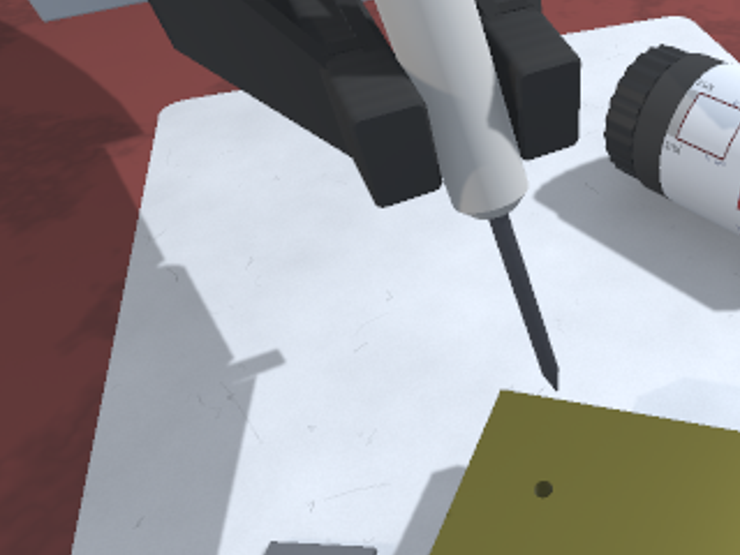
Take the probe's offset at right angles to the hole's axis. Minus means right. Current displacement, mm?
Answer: -5.4 mm
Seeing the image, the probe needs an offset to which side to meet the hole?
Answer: The left
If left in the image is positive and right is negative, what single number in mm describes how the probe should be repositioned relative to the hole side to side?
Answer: +5.4 mm
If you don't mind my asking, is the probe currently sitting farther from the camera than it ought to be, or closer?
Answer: farther
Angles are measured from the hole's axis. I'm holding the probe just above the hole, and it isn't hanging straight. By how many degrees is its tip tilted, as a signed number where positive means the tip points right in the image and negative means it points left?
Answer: 7.9°
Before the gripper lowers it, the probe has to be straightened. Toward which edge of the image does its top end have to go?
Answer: Right
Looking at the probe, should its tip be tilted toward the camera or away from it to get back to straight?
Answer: away
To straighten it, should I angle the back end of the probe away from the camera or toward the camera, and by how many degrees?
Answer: Toward the camera, 12.6 degrees
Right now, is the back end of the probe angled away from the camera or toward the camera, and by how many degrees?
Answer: Away from the camera, 12.6 degrees
